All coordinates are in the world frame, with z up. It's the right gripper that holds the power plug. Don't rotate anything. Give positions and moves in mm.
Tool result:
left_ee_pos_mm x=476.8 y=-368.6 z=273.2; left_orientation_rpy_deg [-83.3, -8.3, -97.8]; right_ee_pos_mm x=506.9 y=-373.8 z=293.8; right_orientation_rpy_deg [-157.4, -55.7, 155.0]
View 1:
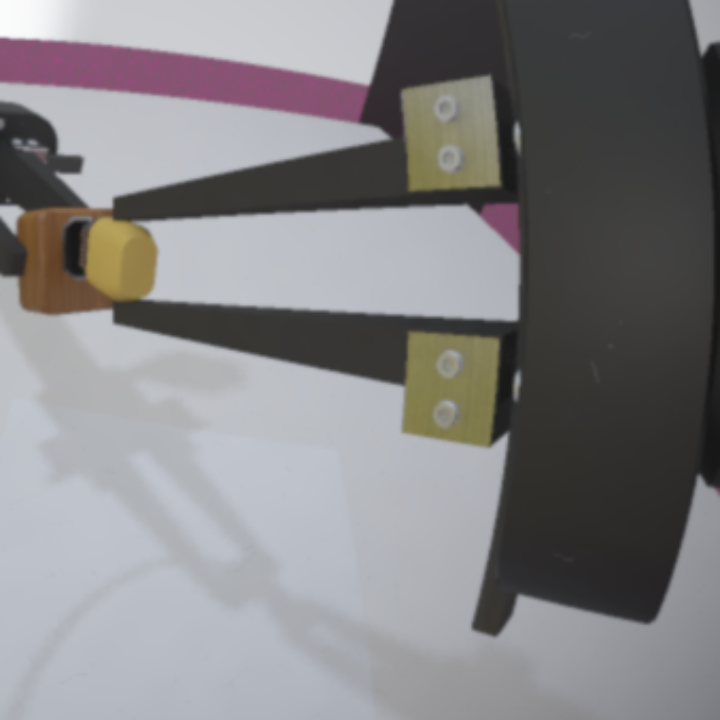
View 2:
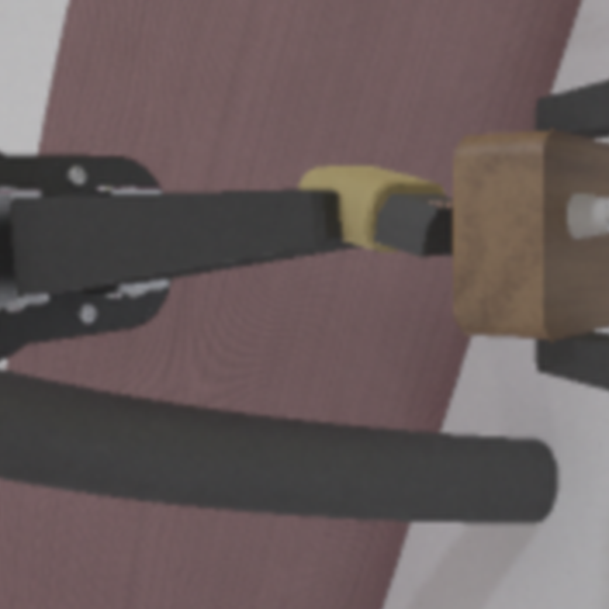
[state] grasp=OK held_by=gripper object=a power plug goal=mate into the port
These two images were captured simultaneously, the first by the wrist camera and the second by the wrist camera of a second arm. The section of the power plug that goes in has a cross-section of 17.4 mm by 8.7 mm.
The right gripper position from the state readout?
x=506.9 y=-373.8 z=293.8

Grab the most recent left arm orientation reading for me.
[-83.3, -8.3, -97.8]
